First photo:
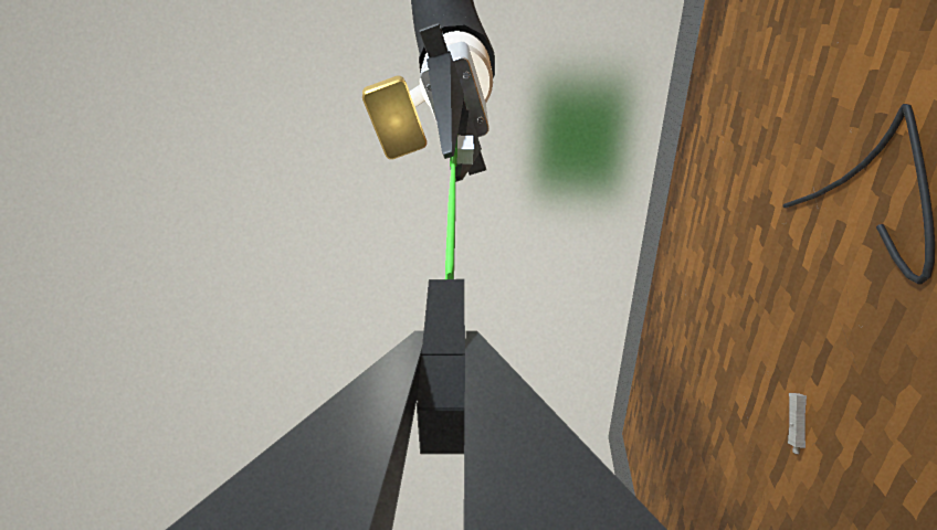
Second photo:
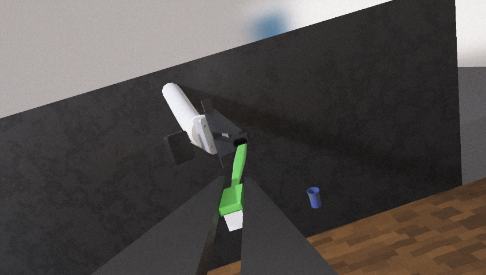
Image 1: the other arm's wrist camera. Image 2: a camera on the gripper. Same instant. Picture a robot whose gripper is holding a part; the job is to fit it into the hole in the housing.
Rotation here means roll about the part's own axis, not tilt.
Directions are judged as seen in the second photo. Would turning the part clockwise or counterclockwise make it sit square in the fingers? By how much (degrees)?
clockwise, 21°
